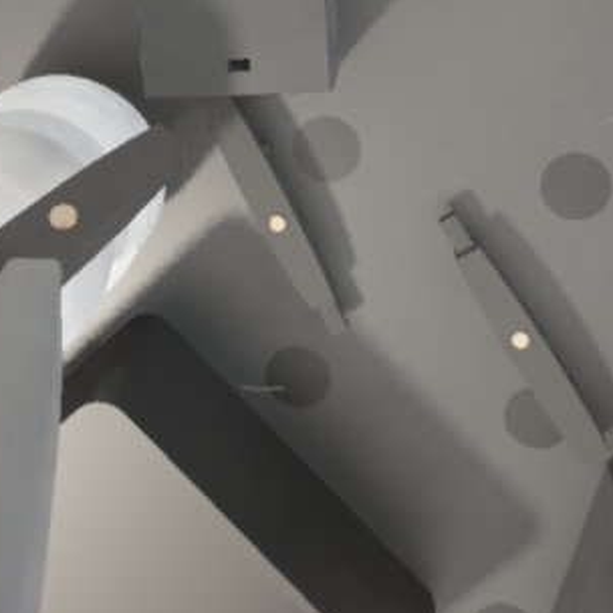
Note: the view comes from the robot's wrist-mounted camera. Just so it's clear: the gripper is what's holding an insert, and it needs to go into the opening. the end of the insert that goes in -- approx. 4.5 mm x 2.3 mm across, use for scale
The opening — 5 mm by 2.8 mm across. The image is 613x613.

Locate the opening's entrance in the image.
(238, 65)
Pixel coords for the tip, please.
(204, 117)
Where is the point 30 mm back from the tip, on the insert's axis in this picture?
(71, 226)
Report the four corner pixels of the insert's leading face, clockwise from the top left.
(195, 105), (216, 120), (212, 129), (192, 114)
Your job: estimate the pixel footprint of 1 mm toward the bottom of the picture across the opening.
4.6
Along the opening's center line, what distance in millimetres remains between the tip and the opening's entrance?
29.7 mm
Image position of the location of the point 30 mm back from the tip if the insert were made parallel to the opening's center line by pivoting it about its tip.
(148, 192)
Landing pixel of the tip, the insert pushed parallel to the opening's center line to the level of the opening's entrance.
(239, 70)
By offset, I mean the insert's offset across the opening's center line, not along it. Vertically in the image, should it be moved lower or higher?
Higher
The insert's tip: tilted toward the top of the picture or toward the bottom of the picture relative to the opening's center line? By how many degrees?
Up, 13.6°
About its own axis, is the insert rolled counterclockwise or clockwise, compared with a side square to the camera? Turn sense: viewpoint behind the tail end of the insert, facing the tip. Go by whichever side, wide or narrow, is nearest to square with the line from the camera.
Counterclockwise
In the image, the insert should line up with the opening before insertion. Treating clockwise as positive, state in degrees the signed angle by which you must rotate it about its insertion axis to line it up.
-29.0°
